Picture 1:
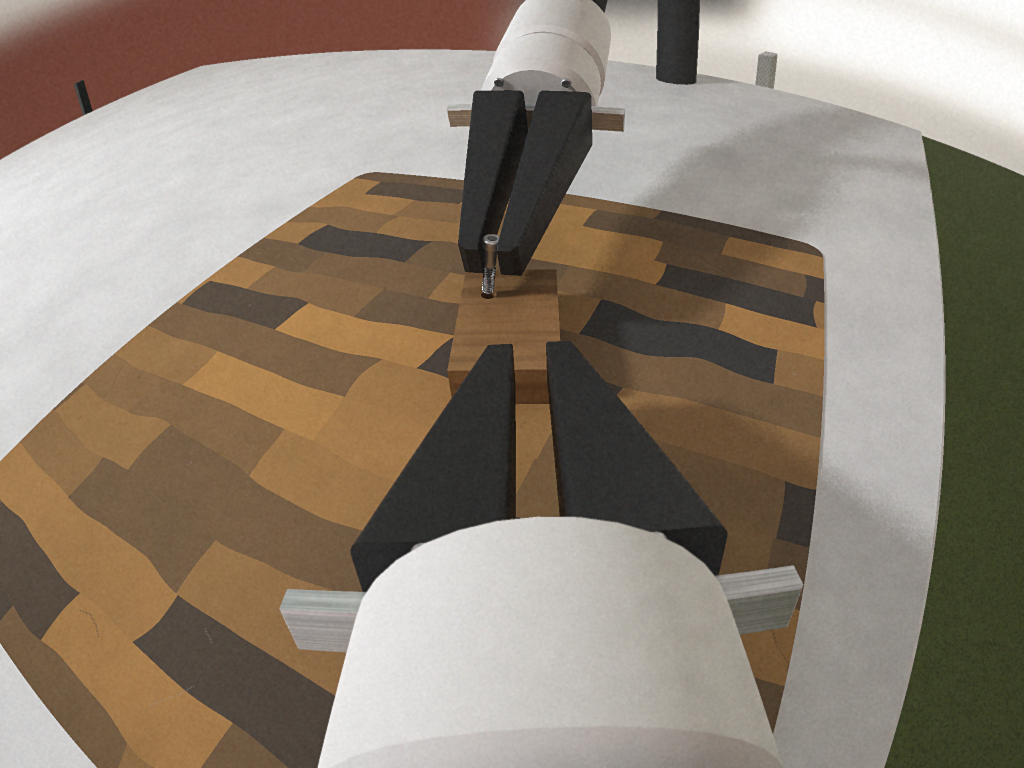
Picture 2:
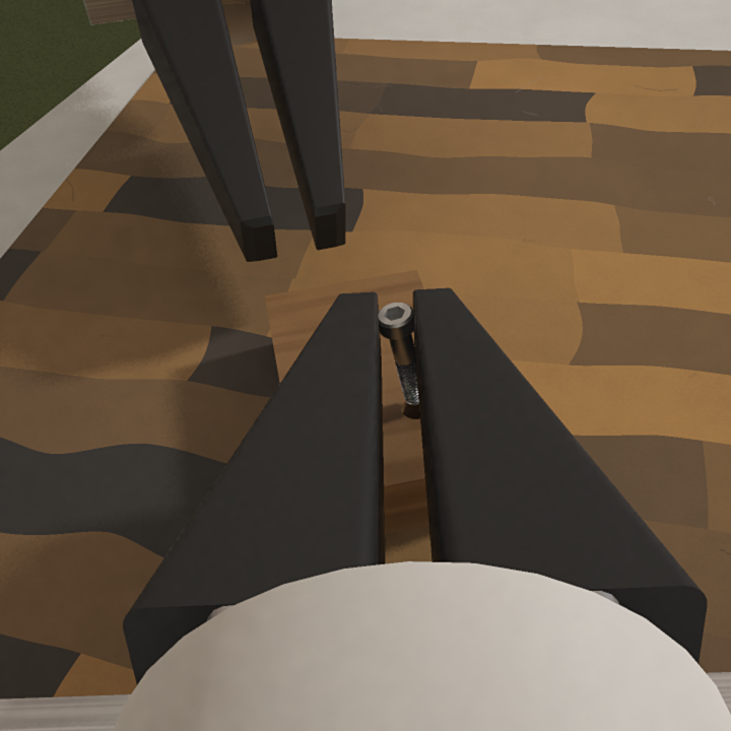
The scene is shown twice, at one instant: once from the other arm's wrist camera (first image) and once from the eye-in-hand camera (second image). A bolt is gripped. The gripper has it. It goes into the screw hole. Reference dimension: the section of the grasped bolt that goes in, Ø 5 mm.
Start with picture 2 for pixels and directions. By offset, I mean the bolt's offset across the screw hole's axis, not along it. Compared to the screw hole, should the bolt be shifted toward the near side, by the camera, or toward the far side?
Toward the near side, 1.0 mm.
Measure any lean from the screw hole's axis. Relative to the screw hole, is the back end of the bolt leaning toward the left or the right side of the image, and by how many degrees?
Toward the left side, 8 degrees
